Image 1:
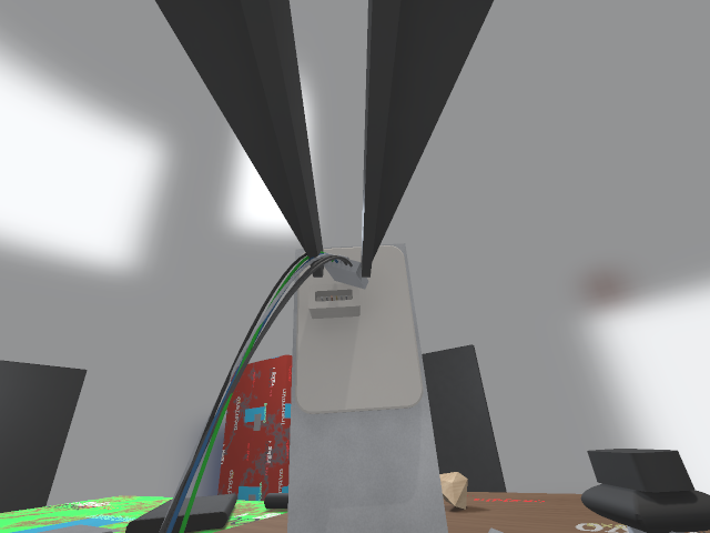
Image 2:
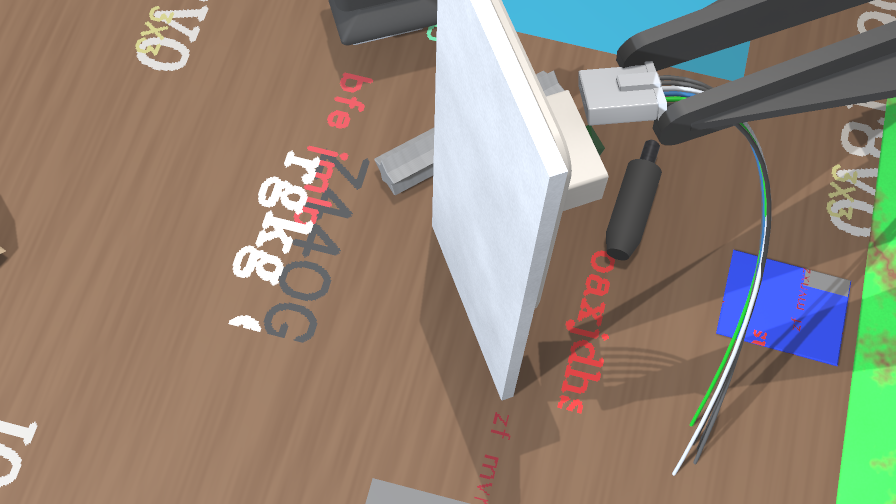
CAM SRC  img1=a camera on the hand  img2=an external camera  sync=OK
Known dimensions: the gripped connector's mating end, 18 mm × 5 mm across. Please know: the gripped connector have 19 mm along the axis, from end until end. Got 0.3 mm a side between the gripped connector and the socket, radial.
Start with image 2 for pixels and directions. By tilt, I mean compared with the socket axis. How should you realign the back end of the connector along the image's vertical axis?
Tilt it up

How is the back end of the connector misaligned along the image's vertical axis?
Tilted down

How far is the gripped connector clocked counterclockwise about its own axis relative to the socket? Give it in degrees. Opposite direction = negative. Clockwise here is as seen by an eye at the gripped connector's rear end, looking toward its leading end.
-27

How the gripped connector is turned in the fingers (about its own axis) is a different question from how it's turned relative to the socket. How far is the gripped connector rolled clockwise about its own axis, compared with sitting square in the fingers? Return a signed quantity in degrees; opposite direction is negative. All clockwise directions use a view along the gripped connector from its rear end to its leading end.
+24

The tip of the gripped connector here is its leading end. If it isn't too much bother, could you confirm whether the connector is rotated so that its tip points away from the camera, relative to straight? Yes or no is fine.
Yes

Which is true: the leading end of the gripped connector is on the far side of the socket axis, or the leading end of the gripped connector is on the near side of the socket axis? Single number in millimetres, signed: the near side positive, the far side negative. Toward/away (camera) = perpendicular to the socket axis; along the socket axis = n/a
+1.6

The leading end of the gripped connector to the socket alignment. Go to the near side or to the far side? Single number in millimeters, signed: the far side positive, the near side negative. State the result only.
+1.6
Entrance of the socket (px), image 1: (333, 295)
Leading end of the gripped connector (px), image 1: (351, 280)
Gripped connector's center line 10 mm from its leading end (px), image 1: (345, 271)
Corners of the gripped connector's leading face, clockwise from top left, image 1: (338, 272), (369, 280), (365, 289), (334, 280)
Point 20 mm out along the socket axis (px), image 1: (331, 278)
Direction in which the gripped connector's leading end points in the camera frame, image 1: [0.28, 0.48, 0.83]
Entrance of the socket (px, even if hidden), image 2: (584, 144)
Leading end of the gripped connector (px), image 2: (583, 97)
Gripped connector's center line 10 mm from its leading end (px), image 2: (624, 94)
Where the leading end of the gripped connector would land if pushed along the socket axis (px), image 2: (573, 100)
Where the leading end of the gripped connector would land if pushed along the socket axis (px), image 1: (351, 283)

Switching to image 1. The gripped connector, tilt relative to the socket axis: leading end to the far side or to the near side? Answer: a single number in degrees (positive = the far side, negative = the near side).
-4

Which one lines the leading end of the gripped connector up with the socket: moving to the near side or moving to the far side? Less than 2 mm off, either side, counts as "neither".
Near side
